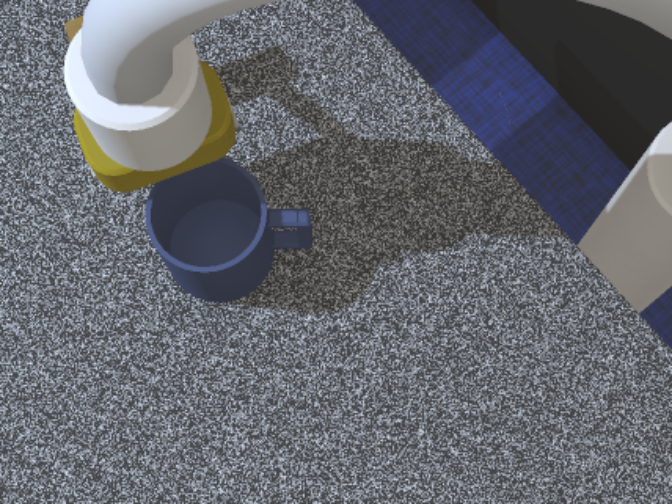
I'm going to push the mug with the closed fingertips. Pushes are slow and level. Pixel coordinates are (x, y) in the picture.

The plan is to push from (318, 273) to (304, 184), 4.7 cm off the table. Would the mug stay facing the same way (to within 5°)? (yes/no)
no
